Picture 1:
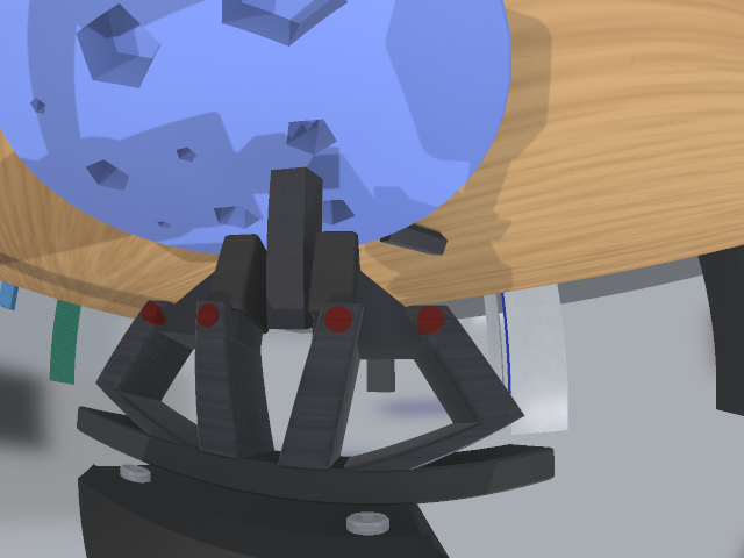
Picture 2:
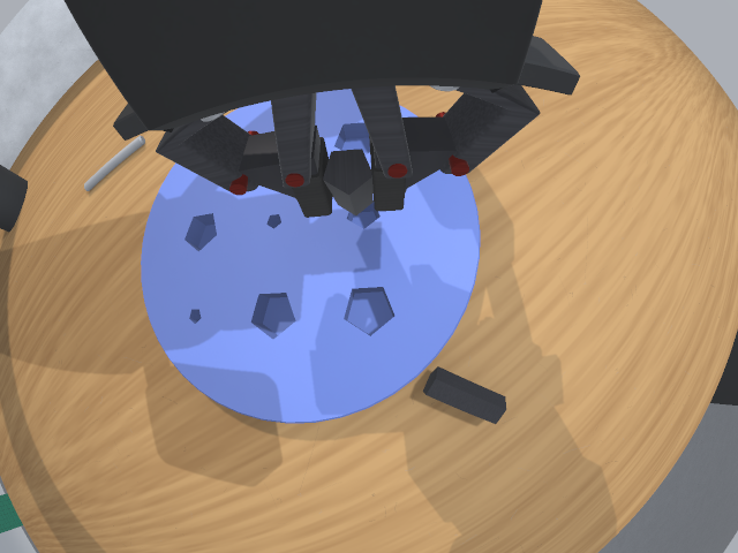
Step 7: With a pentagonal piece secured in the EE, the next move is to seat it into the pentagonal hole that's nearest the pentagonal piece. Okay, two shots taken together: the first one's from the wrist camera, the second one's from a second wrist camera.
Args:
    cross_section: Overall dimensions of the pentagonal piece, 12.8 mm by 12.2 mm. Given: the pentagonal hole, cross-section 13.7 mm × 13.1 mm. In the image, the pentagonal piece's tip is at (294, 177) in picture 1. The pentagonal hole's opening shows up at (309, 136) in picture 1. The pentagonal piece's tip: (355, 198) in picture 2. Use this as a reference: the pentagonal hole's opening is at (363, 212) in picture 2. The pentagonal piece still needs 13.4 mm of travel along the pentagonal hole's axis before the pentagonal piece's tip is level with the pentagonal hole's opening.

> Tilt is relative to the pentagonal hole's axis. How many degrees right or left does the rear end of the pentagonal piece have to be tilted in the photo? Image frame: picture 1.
5° left.

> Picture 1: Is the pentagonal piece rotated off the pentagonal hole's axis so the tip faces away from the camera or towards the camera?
Towards

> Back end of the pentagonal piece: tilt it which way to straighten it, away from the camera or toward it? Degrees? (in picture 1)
Toward the camera, 14°

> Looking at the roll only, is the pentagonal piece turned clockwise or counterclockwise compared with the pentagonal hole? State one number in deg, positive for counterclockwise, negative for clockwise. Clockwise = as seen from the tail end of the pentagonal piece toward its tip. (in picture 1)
0
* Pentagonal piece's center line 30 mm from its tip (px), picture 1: (292, 308)
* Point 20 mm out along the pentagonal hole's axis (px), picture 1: (300, 200)
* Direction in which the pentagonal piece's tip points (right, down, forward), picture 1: [-0.02, -1.00, 0.05]
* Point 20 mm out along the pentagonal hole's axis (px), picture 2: (360, 189)
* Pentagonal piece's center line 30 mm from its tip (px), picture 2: (348, 174)
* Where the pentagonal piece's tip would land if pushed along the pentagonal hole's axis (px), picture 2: (357, 212)
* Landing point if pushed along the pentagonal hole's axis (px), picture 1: (301, 137)
